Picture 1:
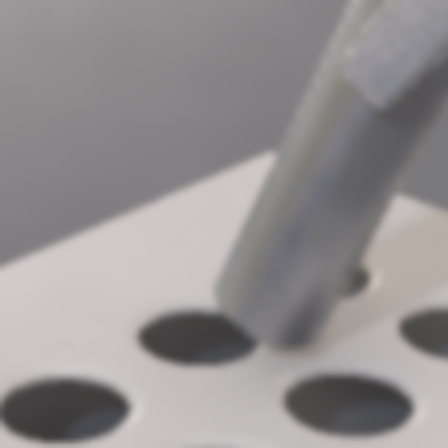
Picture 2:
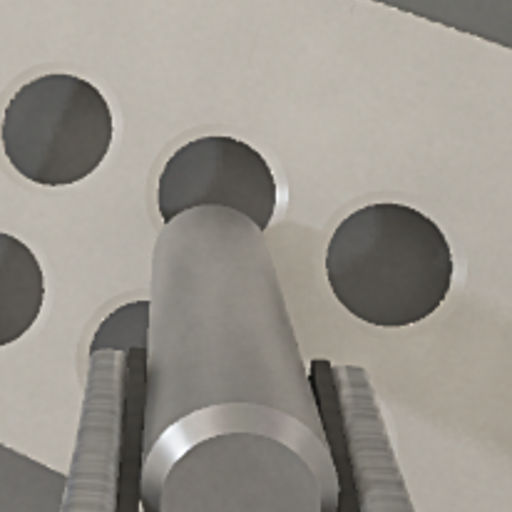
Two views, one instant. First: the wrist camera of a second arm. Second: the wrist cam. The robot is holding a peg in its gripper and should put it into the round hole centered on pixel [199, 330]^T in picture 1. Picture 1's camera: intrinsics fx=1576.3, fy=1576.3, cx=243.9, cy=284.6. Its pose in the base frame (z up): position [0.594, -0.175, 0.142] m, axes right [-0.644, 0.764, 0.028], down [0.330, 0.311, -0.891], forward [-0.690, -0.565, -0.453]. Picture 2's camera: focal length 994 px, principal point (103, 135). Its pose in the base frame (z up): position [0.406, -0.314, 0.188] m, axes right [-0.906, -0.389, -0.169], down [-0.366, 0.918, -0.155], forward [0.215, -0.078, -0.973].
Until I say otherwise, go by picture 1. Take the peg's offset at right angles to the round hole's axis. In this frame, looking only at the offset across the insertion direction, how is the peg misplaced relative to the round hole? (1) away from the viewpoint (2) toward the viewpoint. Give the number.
2

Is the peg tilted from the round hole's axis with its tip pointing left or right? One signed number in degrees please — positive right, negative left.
-22

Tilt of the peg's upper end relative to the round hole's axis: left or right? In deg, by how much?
Right, 22°

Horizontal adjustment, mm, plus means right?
-10.3 mm

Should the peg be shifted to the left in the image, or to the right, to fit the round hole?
It should be shifted to the left.
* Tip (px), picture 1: (262, 320)
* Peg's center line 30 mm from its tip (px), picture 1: (342, 164)
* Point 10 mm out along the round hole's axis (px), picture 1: (200, 276)
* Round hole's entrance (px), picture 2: (215, 193)
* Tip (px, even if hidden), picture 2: (210, 257)
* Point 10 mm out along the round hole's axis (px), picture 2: (212, 187)
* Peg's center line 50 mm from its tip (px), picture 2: (227, 398)
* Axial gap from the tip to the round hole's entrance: 4.4 mm
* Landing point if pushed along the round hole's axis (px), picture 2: (212, 257)
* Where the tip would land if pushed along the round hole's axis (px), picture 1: (261, 344)
